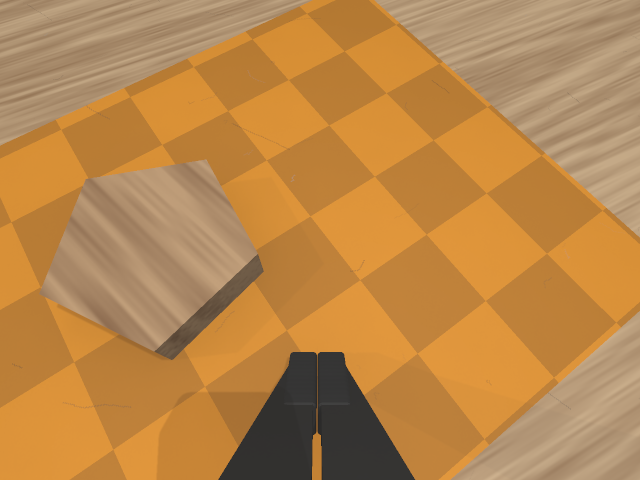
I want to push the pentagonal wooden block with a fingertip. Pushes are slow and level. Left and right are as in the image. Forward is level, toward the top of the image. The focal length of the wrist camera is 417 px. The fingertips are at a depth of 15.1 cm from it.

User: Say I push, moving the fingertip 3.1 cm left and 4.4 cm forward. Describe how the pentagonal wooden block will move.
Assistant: It slides, and turns counterclockwise by about 15° (seen from above).

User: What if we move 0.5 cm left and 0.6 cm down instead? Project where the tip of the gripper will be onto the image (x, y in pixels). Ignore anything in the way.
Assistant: [303, 367]

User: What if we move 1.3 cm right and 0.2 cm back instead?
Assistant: [351, 370]
